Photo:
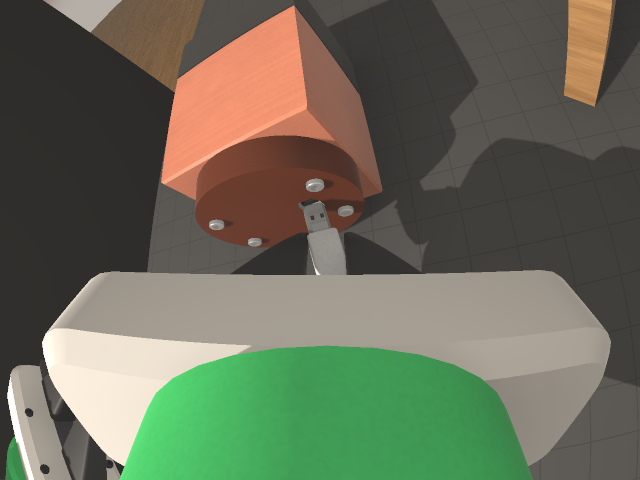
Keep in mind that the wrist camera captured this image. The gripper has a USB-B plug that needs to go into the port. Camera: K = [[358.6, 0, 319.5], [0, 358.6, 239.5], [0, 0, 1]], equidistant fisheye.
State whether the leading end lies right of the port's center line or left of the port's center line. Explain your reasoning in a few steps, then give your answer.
Leading end at x=313, y=208, port at x=310, y=204
Gap along the axis ≈ 2.2 mm
Pushed straight in, it lands at x=313, y=203
Its miss has a component of 3.2 px right
Scale that way ≈ 2.66 px/mm
Offset = 3.2 / 2.66 = 1.2 mm
Answer: right
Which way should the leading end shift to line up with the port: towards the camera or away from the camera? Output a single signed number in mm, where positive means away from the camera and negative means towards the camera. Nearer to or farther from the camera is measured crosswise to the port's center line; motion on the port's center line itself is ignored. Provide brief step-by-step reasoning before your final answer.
Leading end at x=313, y=208, port at x=310, y=204
Gap along the axis ≈ 2.2 mm
Pushed straight in, it lands at x=313, y=203
Its miss has a component of 0.8 px towards the camera
Scale that way ≈ 1.25 px/mm
Offset = 0.8 / 1.25 = 0.6 mm
Answer: +0.6
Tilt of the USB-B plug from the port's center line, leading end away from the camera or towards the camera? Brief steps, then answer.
If it were straight, the USB-B plug would be seen about 63° from end-on
It's seen about 59° from end-on
Its tail end leans 63 - 59 = 4° towards the camera, so its leading end points away from the camera
Answer: away
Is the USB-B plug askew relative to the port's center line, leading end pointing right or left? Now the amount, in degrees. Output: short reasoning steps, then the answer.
Leading end at x=313, y=208
20 mm back along its center line: x=327, y=256
If it were straight, that would be at x=320, y=259
The difference has a component of 8.1 px right
At about 2.86 px/mm, that's 8.1 / 2.86 = 2.8 mm
Its tail end leans asin(2.8 / 20) = 8° that way, so its leading end points left
Answer: left, 8°
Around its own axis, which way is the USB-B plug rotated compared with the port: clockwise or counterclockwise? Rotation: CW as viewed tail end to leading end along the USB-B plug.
clockwise
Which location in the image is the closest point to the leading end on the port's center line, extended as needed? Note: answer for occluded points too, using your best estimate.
x=310, y=210
